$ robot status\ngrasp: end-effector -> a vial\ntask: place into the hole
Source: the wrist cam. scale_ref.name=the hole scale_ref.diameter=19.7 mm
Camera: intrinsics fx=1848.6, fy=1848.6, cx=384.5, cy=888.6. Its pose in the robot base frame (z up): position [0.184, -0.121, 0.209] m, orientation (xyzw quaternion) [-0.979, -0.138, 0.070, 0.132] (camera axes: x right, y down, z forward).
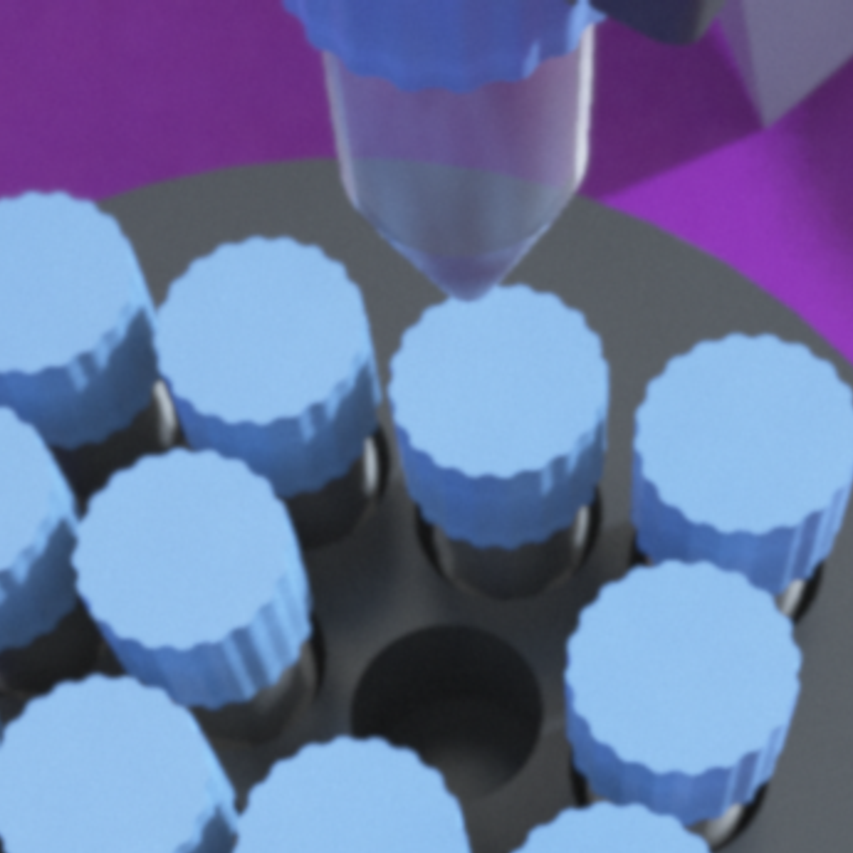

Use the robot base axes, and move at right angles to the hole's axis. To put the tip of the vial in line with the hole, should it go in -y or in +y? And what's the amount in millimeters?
-y, 10.8 mm

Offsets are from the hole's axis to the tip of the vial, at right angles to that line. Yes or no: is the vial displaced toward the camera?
No

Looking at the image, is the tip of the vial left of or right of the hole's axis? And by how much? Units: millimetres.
right, 6.9 mm

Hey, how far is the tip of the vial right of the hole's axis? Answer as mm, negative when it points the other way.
+6.9

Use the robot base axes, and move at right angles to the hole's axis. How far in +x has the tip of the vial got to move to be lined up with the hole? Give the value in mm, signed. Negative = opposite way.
-2.9

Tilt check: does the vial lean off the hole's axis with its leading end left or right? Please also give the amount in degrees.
left, 1°

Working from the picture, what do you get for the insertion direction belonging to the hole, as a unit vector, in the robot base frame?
[0.00, 0.00, -1.00]

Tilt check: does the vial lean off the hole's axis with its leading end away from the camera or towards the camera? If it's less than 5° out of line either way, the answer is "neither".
neither

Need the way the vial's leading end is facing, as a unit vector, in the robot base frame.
[-0.03, 0.01, -1.00]

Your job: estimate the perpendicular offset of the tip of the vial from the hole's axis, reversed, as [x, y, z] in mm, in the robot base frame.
[-2.9, -10.8, 0.0]
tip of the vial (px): [469, 277]
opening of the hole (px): [446, 713]
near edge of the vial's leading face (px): [472, 302]
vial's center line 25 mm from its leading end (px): [456, 27]
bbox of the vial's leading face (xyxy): [441, 253, 496, 302]
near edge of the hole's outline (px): [458, 804]
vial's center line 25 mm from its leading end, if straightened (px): [444, 22]
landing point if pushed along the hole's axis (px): [502, 624]
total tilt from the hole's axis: 2°
